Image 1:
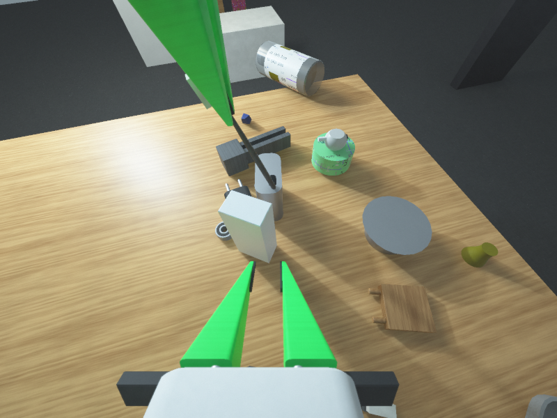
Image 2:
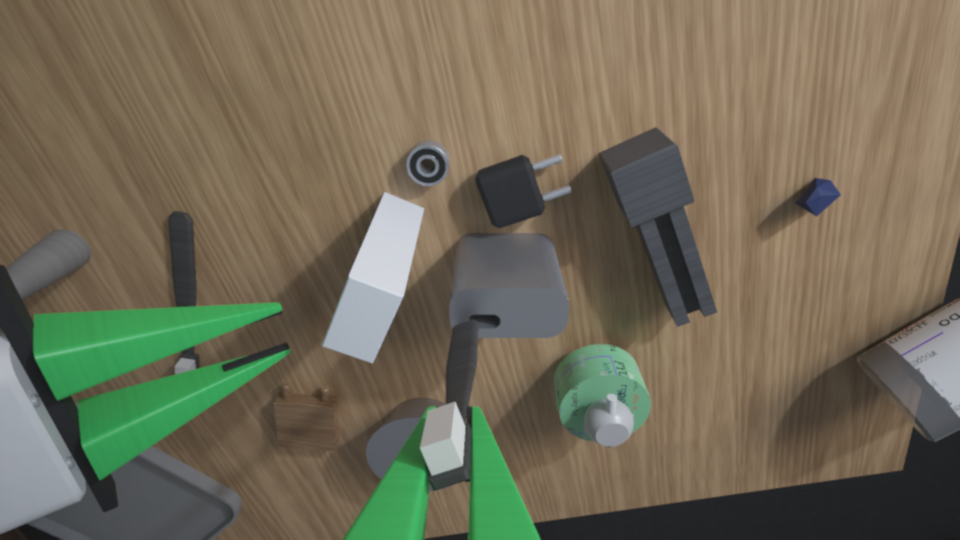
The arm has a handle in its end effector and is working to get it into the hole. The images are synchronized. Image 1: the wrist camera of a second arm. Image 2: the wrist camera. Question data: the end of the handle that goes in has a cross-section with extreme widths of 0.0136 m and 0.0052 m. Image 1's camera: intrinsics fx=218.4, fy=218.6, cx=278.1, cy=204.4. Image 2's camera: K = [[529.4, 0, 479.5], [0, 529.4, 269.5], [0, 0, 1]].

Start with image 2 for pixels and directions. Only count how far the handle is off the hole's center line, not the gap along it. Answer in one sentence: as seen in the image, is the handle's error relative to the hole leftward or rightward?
Its error is leftward.
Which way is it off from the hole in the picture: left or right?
Left
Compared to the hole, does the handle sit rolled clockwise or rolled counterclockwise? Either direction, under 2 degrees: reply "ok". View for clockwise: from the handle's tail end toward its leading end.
Counterclockwise
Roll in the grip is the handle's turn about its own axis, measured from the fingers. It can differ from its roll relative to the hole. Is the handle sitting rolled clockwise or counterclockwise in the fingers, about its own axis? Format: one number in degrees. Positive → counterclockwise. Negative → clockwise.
20.0
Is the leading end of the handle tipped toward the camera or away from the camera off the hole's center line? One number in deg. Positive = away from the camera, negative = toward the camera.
16.7
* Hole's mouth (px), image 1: (272, 180)
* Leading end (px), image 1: (273, 186)
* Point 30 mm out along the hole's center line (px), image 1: (270, 161)
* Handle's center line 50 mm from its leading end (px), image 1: (254, 156)
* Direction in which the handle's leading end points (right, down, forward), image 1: [0.32, 0.49, 0.81]
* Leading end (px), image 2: (465, 324)
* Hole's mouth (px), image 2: (484, 321)
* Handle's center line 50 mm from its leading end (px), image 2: (461, 362)
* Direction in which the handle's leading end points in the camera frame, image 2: [0.01, -0.22, 0.98]
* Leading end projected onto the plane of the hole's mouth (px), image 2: (465, 323)
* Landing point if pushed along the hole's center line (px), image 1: (273, 187)
